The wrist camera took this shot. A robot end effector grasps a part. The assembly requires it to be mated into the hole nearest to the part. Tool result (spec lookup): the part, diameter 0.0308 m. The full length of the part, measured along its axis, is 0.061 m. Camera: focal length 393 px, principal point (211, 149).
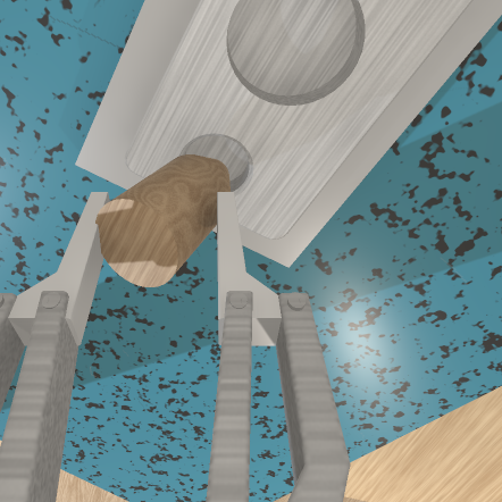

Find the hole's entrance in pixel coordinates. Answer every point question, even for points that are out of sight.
(215, 168)

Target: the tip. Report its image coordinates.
(214, 174)

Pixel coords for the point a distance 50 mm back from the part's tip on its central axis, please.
(153, 227)

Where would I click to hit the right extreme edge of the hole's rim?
(248, 173)

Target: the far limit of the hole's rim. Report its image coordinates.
(211, 197)

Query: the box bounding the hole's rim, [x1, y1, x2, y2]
[181, 137, 249, 197]

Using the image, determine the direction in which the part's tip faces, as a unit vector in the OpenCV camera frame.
[0.41, -0.30, 0.86]

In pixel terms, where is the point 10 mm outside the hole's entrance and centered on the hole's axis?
(213, 179)

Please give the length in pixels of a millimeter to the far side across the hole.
1.9

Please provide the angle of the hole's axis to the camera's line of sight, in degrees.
28.7 degrees

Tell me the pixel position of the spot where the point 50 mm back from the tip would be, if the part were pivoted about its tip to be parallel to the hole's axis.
(203, 248)

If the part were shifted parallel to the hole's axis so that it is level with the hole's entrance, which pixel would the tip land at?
(215, 168)

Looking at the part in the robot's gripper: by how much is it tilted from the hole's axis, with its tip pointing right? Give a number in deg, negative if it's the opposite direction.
20.6

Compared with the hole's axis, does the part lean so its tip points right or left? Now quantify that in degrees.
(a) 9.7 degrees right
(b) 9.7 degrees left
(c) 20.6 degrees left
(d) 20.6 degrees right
d

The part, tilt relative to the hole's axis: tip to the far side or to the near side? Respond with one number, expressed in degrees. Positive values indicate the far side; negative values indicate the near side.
3.3
